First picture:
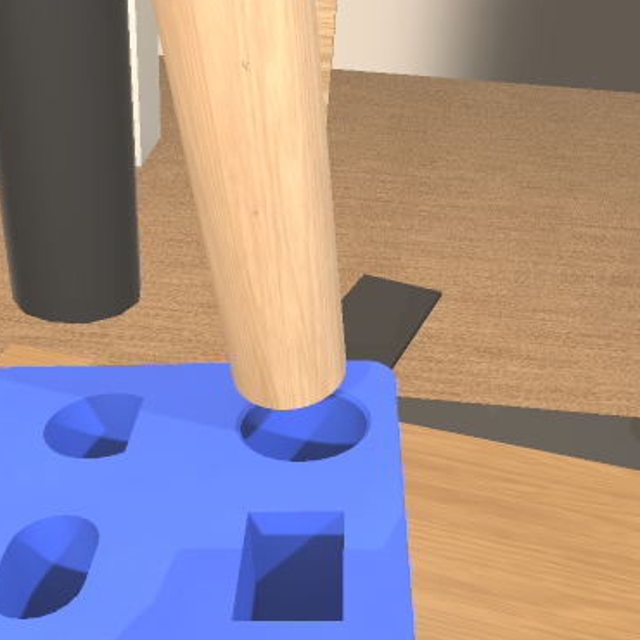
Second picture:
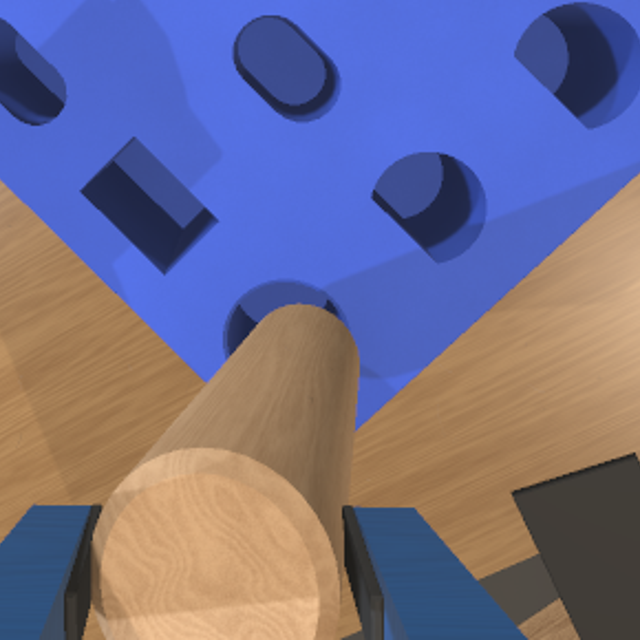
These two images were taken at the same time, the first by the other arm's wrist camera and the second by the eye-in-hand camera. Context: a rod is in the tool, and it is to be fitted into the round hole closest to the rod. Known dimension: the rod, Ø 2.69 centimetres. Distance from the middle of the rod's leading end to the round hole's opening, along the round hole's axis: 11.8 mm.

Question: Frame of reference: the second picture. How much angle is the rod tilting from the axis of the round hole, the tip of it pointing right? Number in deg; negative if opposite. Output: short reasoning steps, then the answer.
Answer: Tip at (303, 359)
50 mm back along its center line: (280, 414)
If it were straight, that would be at (316, 468)
The difference has a component of 31.1 px left
At about 5.52 px/mm, that's 31.1 / 5.52 = 5.6 mm
Its tail end leans asin(5.6 / 50) = 6° that way, so its tip points right
Answer: 6
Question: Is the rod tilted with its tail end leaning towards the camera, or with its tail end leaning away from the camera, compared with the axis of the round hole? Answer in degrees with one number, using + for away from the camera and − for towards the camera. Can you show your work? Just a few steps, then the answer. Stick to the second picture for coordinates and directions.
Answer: Tip at (303, 359)
50 mm back along its center line: (280, 414)
If it were straight, that would be at (316, 468)
The difference has a component of 52.7 px towards the camera
At about 5.3 px/mm, that's 52.7 / 5.3 = 9.9 mm
Its tail end leans asin(9.9 / 50) = 11° that way, so its tip points away from the camera
Answer: -11
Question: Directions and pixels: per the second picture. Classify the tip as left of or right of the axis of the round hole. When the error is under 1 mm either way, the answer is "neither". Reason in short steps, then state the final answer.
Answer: Tip at (303, 359), round hole at (286, 341)
Gap along the axis ≈ 11.8 mm
Pushed straight in, it lands at (300, 341)
Its miss has a component of 14.1 px right
Scale that way ≈ 3.93 px/mm
Offset = 14.1 / 3.93 = 3.6 mm
Answer: right
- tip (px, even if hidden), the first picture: (290, 374)
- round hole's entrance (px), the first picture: (303, 421)
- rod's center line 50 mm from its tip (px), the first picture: (262, 191)
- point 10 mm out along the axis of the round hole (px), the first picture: (301, 386)
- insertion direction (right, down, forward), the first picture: [0.05, 0.83, 0.56]
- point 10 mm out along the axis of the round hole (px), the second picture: (287, 356)
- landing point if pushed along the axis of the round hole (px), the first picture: (292, 415)
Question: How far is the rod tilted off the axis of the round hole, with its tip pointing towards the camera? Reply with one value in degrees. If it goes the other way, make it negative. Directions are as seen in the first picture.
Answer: -13
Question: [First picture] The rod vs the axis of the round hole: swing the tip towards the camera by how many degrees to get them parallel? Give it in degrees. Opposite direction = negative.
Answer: 13
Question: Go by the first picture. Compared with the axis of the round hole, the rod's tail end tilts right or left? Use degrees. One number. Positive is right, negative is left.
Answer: -3
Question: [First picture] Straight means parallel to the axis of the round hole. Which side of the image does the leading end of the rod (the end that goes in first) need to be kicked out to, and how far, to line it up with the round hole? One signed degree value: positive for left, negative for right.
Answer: 3°
